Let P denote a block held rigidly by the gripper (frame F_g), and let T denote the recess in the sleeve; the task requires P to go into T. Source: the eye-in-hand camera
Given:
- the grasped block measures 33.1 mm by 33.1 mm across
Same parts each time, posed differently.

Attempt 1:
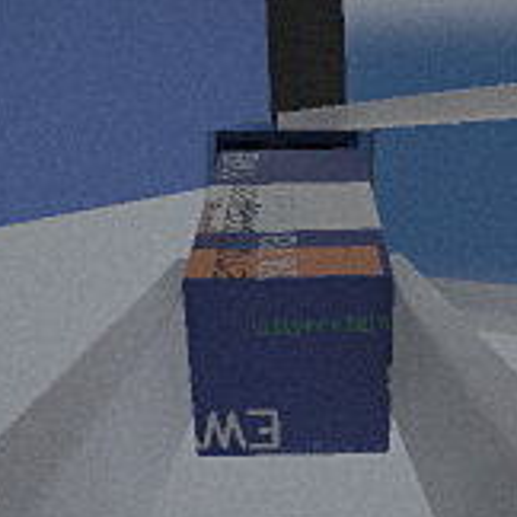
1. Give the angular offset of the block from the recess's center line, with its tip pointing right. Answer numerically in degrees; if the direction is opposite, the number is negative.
-9

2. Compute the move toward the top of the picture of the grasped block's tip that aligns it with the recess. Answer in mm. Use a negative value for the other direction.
0.4

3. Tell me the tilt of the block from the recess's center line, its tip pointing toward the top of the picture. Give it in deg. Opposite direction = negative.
11

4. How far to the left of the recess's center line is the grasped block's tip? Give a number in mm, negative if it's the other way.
-4.5

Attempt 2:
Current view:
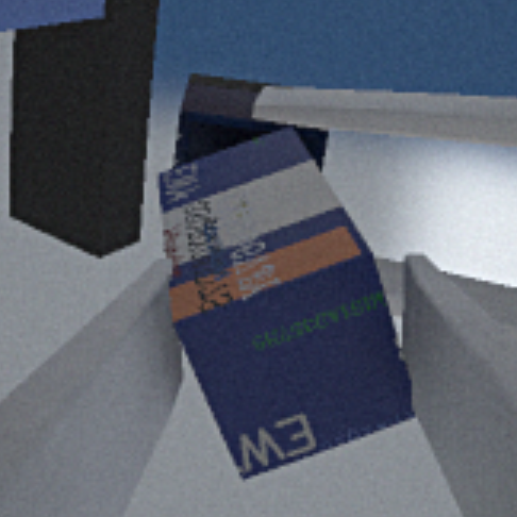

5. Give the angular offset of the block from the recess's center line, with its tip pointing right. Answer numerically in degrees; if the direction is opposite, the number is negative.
-7

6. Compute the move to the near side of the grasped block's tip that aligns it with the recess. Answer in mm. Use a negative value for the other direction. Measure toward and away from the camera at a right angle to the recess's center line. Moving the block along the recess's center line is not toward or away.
-2.6

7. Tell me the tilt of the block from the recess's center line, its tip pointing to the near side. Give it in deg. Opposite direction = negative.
1

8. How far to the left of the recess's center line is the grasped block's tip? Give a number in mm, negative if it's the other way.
-0.4

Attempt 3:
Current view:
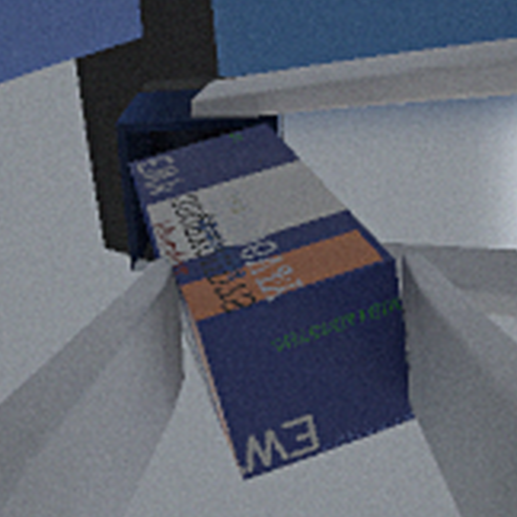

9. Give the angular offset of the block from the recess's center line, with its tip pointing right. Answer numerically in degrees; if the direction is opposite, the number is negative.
-18

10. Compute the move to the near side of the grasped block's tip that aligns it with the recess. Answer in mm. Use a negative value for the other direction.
-1.2

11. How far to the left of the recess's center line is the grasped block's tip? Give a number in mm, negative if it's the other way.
-3.6

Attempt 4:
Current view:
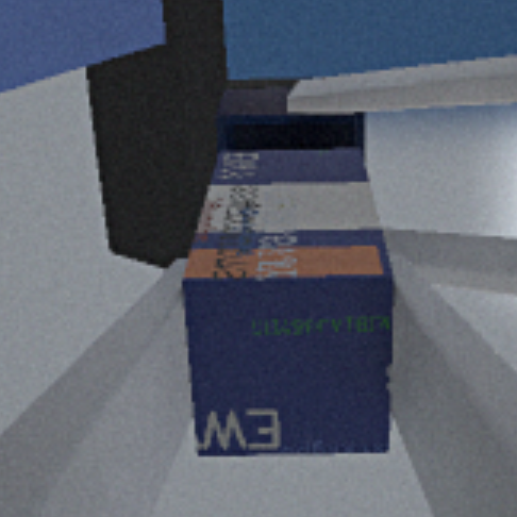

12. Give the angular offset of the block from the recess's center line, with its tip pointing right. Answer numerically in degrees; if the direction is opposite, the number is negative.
0

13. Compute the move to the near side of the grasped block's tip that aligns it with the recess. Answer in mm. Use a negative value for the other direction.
0.0

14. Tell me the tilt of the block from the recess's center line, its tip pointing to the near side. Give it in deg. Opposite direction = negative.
0

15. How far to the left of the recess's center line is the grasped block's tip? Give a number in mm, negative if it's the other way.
0.0

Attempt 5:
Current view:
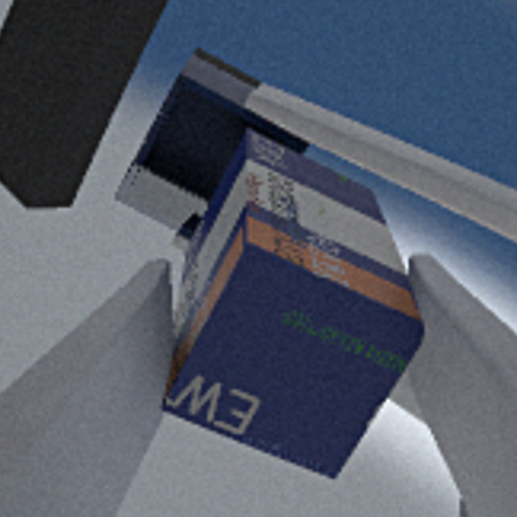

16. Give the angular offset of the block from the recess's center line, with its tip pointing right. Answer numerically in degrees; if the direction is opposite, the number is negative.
-2

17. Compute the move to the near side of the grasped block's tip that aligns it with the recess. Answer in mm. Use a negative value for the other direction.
2.0

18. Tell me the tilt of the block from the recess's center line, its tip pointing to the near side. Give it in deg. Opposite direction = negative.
0

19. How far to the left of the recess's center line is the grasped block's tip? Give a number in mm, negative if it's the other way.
-18.8

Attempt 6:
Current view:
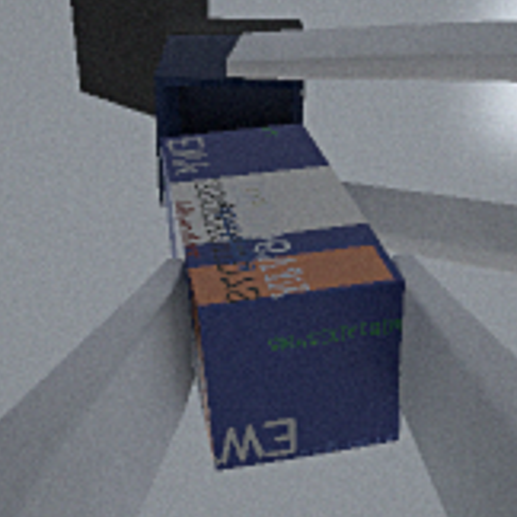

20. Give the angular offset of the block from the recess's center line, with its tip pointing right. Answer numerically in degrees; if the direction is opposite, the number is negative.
-11

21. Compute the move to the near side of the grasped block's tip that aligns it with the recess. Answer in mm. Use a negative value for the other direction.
-2.0

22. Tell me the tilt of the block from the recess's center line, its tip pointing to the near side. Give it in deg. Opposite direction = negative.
-6

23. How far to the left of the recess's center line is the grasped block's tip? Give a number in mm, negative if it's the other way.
-3.2

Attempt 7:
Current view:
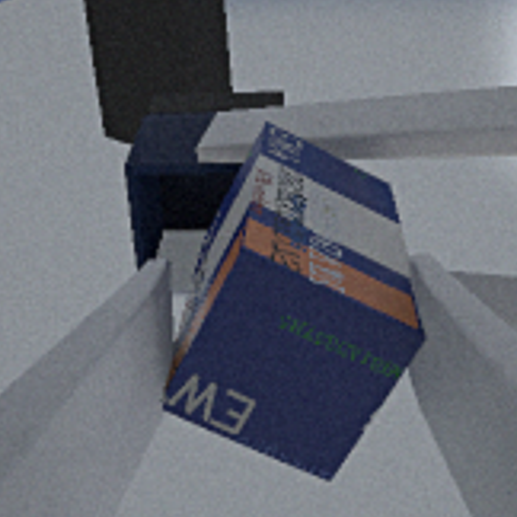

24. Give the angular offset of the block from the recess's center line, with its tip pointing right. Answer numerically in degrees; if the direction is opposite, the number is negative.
1

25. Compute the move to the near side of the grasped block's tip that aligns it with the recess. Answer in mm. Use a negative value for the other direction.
-14.8

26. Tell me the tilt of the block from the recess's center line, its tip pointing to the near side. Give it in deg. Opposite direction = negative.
-7

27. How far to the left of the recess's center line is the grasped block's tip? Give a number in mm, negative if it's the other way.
-21.6

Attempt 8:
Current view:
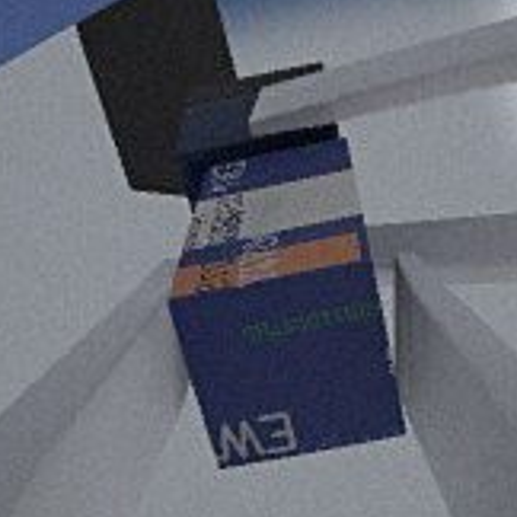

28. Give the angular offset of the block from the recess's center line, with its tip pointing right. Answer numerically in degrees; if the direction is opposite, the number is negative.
2

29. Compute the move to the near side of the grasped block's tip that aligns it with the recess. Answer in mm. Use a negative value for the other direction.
-0.5

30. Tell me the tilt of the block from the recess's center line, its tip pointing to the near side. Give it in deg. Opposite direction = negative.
-7

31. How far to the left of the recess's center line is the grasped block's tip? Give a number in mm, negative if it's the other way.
-4.7
